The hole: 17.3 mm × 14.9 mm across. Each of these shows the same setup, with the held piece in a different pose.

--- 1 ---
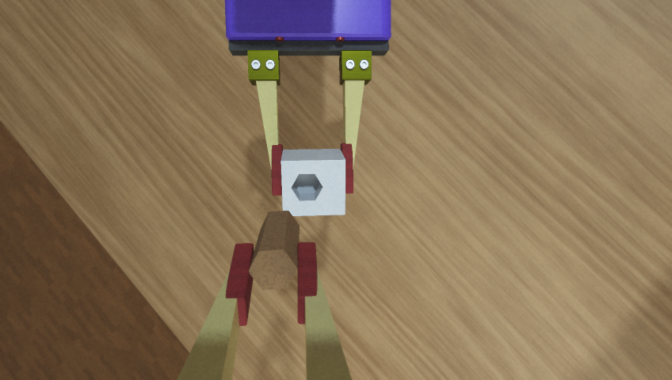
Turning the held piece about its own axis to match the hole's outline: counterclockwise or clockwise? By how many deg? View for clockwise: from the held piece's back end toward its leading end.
3° clockwise
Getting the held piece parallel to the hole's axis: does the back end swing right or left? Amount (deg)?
1° right
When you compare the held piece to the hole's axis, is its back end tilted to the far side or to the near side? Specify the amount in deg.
0°
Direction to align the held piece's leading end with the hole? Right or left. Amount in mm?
12 mm right
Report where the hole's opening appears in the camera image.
[307, 187]
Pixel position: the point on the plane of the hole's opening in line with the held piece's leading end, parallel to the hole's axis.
[284, 188]

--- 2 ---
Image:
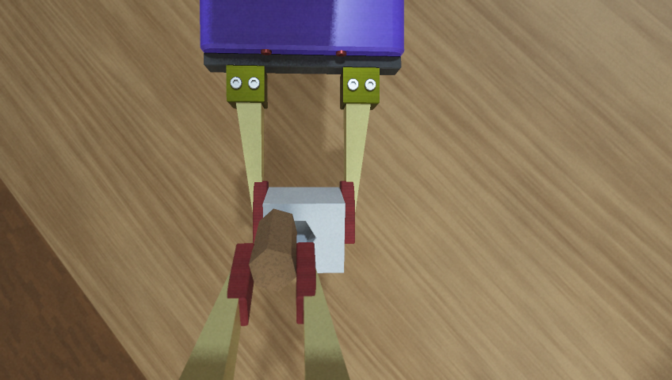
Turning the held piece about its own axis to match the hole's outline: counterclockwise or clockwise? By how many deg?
17° counterclockwise
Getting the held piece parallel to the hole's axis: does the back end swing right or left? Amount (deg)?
1° left
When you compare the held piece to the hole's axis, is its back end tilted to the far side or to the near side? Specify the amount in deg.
3° to the far side
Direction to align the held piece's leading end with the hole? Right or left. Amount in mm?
8 mm right
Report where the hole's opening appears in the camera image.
[295, 237]
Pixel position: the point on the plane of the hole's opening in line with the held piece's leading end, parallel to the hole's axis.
[278, 223]

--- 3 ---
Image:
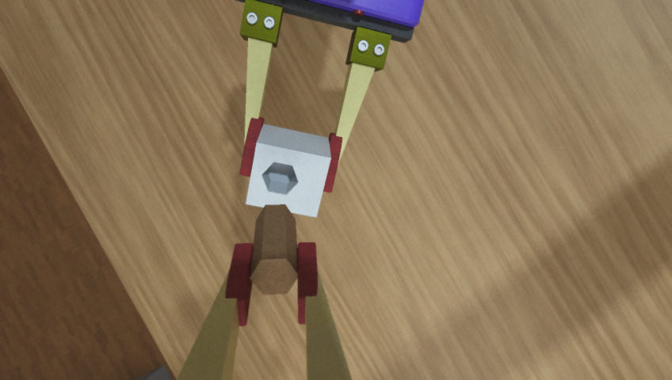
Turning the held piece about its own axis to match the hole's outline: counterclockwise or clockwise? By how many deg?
12° clockwise
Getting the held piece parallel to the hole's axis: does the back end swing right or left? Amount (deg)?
3° left
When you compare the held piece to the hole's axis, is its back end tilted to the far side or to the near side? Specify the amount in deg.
0°
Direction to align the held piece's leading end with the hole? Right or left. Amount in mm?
1 mm left
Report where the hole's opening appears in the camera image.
[280, 178]
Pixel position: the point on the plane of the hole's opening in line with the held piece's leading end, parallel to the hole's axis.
[280, 191]

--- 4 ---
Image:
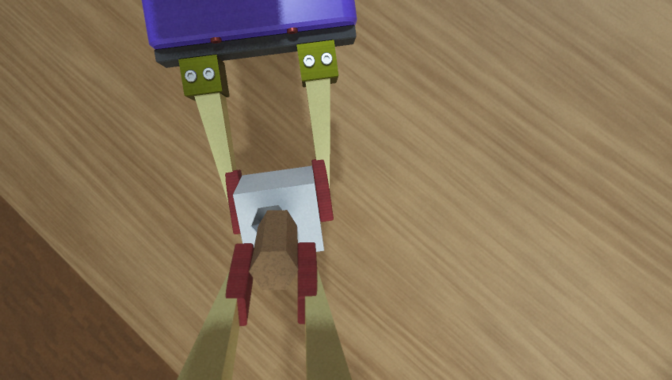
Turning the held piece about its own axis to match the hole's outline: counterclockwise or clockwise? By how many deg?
8° counterclockwise
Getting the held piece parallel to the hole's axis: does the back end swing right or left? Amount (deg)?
1° left
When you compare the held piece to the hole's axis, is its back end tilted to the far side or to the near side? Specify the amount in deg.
0°
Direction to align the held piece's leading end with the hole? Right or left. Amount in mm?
3 mm left
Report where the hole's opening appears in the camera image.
[271, 223]
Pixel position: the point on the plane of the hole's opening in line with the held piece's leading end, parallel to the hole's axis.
[278, 219]

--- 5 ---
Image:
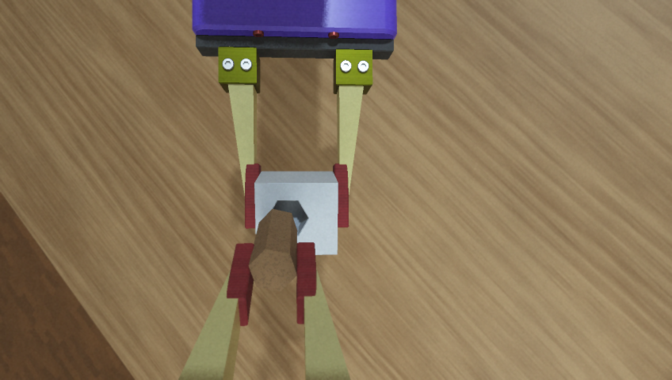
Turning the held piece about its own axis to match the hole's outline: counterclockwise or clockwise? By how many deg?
14° counterclockwise
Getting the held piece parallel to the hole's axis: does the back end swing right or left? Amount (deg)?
1° left
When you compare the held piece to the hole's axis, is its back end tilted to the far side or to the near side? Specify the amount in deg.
5° to the far side
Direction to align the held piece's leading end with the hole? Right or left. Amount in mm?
3 mm right
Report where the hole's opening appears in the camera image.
[288, 218]
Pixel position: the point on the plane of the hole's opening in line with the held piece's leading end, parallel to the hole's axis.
[278, 224]
